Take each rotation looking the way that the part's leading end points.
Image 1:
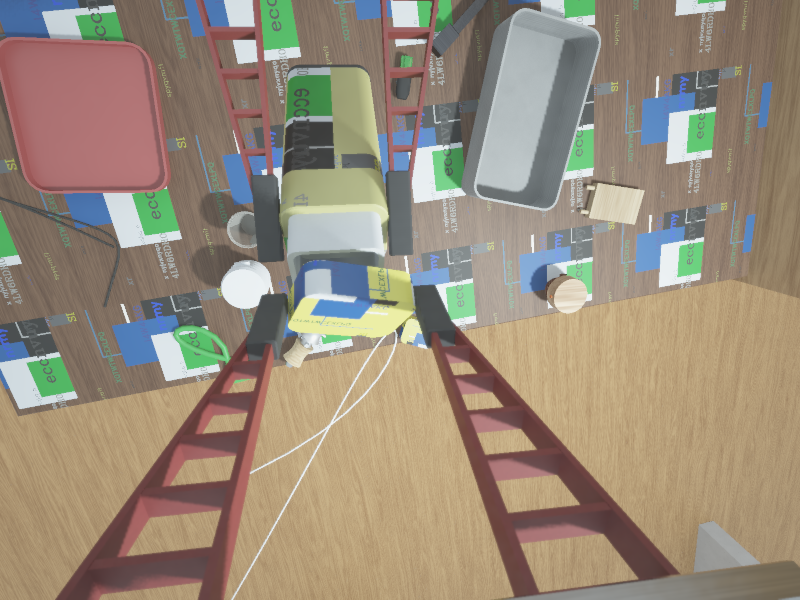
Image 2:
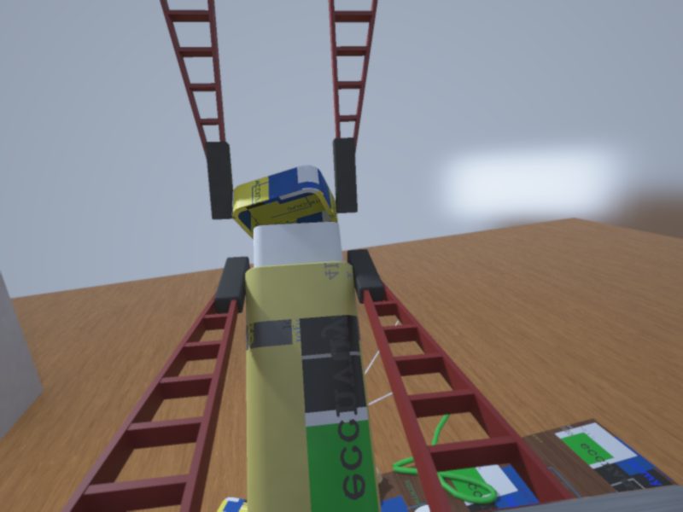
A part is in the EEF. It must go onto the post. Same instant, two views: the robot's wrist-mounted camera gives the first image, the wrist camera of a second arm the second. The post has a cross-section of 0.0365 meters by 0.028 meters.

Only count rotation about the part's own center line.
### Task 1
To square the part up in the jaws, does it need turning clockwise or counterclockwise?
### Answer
counterclockwise
